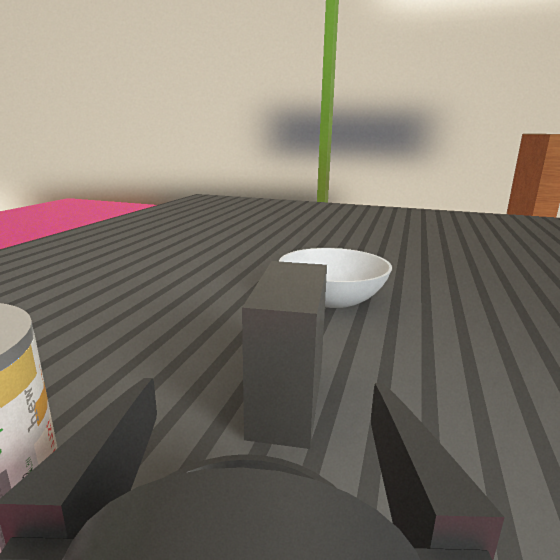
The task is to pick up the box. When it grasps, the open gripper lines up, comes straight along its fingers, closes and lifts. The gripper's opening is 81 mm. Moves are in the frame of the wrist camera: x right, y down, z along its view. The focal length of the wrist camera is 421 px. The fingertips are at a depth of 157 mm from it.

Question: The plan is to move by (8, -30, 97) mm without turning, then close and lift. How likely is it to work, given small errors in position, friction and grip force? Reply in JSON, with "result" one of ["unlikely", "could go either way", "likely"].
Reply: {"result": "likely"}

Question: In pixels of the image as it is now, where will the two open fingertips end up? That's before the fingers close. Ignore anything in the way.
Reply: (216, 303) and (350, 305)

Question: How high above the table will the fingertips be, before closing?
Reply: 87 mm

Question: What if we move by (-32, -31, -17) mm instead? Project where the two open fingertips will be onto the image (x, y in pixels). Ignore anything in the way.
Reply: (43, 317) and (286, 322)

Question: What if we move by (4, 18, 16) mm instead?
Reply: (175, 430) and (373, 434)
